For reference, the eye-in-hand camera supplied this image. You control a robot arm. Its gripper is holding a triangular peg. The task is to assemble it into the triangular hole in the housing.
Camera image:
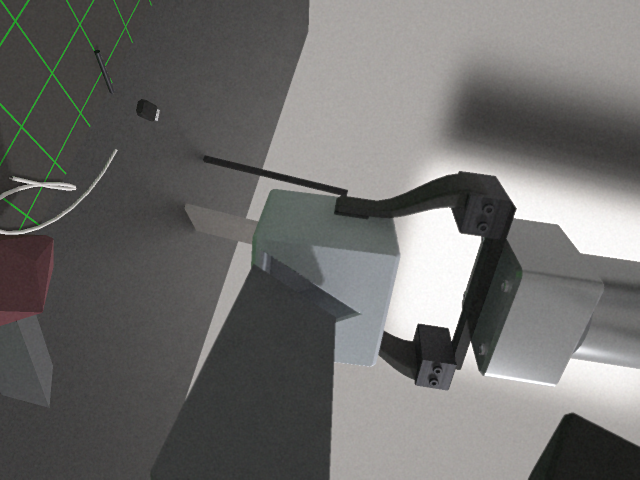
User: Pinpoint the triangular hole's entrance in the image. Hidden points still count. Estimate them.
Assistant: (292, 305)
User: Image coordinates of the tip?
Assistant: (280, 310)
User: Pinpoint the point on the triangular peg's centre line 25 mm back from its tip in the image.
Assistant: (270, 342)
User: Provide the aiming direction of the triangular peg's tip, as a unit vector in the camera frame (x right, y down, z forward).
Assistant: [0.05, -0.32, 0.95]
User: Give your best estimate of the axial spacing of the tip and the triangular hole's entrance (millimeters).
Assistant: 4.2
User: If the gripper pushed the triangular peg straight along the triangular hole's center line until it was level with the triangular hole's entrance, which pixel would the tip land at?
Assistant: (281, 304)
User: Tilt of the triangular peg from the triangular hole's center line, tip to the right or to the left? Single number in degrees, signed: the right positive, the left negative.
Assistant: 2
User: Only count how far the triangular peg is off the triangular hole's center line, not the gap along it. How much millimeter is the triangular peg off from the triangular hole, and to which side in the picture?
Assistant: 4.6 mm to the left
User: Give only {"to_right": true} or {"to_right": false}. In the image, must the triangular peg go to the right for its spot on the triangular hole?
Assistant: {"to_right": true}
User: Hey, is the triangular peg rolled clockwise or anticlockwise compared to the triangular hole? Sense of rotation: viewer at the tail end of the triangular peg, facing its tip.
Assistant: Anticlockwise
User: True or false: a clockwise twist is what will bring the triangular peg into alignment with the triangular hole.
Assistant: True
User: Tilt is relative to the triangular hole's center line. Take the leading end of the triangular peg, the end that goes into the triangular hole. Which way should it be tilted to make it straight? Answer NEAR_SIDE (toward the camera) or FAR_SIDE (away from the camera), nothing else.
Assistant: NEAR_SIDE
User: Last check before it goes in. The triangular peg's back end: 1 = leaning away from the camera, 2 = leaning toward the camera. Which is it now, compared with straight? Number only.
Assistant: 2
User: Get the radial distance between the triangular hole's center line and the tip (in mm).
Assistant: 4.6
